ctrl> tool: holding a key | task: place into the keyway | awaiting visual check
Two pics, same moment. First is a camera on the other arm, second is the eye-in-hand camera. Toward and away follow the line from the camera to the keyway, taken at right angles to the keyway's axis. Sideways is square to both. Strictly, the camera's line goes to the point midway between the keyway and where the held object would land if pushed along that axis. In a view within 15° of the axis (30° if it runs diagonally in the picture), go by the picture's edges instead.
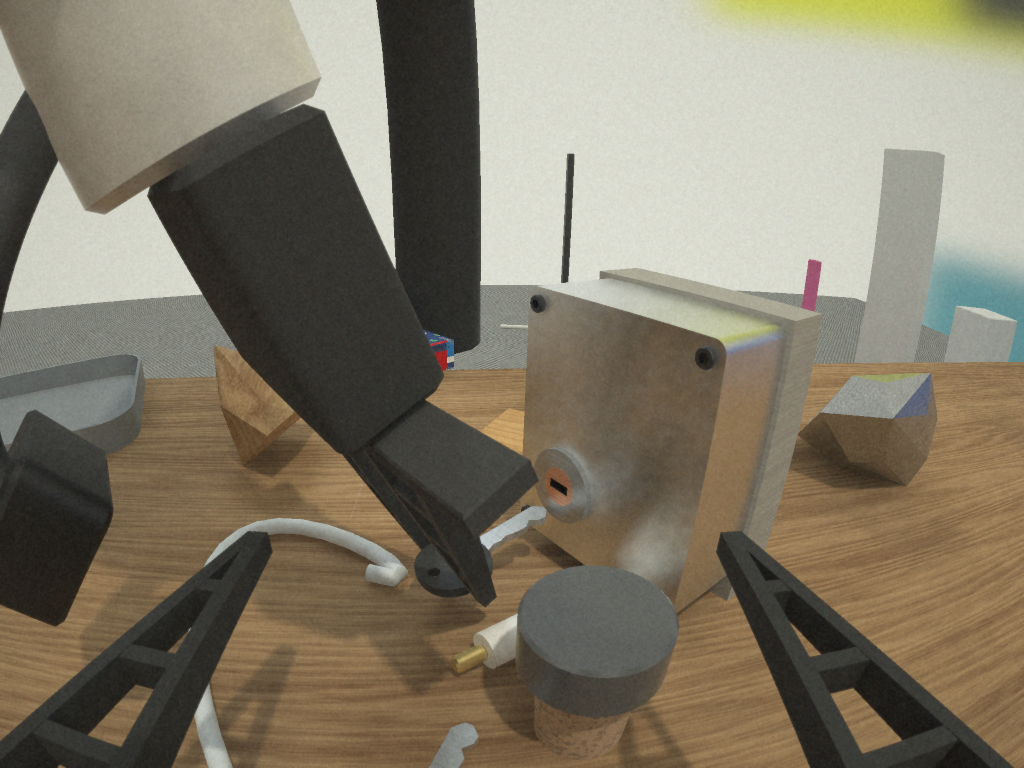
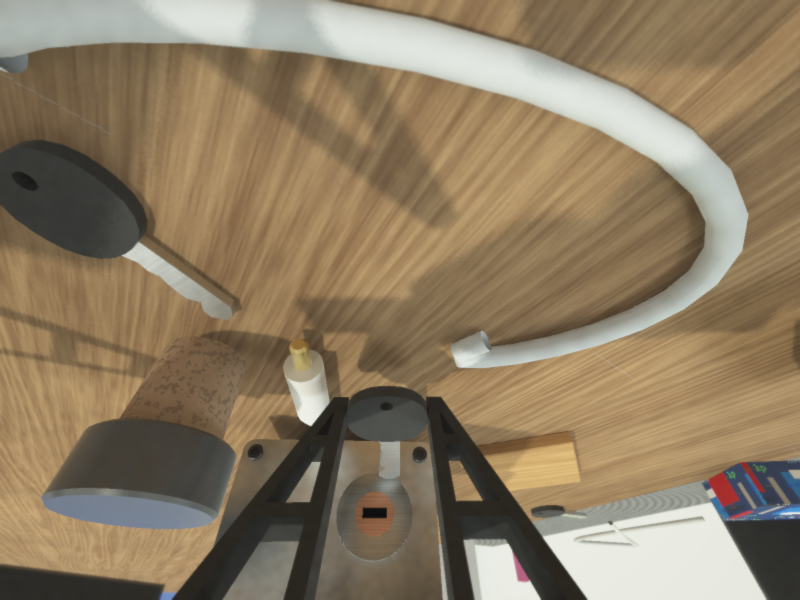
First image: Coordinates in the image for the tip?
(544,510)
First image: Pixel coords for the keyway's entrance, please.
(558,486)
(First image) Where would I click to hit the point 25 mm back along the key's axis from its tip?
(490,543)
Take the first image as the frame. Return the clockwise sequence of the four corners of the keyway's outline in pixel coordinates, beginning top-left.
(550,477), (567,488), (566,496), (550,485)
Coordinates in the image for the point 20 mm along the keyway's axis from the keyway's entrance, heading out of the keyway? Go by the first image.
(512,505)
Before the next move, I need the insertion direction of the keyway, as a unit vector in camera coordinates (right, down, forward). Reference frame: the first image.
[0.80, -0.19, 0.57]
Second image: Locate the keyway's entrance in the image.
(374,513)
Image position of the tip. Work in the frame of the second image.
(389,475)
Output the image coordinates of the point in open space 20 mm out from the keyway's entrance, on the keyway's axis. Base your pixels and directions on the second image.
(374,498)
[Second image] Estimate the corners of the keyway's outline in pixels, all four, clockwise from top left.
(362,507), (386,507), (386,518), (362,518)
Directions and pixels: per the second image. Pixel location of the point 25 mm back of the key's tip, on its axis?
(388,441)
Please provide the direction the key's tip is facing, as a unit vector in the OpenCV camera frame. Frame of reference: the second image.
[0.00, 0.78, 0.62]
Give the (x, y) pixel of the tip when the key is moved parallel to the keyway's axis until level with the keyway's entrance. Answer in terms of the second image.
(389,476)
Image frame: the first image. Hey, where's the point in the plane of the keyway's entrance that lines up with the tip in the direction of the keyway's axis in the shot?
(547,509)
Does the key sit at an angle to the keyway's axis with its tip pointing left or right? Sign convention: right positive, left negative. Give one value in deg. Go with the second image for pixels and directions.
3.2
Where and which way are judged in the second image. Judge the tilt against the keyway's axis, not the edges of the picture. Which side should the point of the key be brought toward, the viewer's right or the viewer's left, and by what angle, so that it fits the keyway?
The viewer's left, 3.2°
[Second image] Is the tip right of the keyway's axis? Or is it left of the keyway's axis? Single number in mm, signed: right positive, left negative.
5.0
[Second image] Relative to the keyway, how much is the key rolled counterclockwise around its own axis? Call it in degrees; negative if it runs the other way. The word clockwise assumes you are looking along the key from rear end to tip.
0.0
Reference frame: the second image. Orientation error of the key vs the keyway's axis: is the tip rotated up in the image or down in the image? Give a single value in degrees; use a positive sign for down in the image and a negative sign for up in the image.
7.7
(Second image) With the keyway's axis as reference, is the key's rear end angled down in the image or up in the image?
Up
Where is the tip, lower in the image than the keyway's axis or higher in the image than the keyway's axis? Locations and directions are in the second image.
Higher
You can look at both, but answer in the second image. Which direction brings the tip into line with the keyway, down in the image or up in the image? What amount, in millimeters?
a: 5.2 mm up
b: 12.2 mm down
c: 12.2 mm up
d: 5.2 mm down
b
